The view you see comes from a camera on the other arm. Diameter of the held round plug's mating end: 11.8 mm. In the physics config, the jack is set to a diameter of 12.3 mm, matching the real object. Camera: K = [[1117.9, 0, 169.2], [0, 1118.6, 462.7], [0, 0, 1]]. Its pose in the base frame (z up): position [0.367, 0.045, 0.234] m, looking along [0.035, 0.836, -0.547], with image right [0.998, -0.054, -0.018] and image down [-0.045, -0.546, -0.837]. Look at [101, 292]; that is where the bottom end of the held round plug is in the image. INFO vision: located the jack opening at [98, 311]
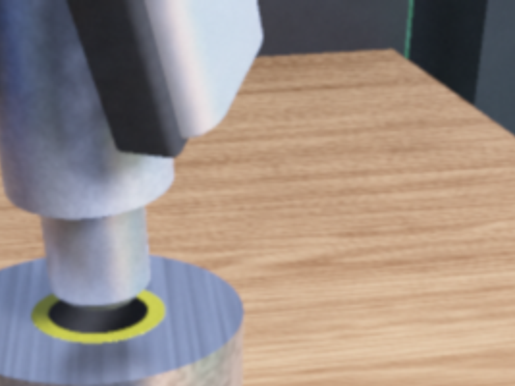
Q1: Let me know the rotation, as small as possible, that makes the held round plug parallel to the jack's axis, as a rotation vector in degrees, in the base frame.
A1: [-5, 3, 0]
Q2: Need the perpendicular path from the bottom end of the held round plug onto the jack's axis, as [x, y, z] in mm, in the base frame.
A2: [-0.6, 2.9, 0.0]
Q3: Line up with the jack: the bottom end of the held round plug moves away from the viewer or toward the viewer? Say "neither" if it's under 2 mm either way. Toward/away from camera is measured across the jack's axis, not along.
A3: Away
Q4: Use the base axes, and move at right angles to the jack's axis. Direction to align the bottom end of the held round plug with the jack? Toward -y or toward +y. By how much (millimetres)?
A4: 2.9 mm +y
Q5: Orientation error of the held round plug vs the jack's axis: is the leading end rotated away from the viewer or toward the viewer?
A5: Away
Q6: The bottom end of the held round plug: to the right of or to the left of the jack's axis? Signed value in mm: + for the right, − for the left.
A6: 0.5
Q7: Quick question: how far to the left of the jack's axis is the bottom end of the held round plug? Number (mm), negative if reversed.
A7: -0.5
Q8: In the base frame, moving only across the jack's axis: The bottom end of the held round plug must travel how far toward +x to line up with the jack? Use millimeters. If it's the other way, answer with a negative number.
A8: -0.6
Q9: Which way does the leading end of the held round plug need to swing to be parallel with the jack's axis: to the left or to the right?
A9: Left
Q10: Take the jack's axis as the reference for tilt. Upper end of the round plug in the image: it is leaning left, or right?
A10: left
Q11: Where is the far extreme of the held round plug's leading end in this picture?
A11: [100, 275]
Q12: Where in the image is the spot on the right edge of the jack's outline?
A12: [148, 309]
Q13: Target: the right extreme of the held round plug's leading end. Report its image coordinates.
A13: [136, 289]
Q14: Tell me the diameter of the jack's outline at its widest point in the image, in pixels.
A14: 101
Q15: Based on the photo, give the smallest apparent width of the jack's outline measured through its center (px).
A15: 44
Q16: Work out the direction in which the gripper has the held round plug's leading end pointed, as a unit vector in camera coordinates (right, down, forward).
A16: [0.06, 0.78, 0.62]
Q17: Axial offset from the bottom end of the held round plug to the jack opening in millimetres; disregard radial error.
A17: 3.8 mm
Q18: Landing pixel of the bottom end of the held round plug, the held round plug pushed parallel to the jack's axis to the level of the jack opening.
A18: [103, 321]
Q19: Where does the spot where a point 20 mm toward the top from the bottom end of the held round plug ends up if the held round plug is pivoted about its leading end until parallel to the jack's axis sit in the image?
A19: [91, 121]
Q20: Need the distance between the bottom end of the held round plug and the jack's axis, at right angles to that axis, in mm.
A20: 2.9
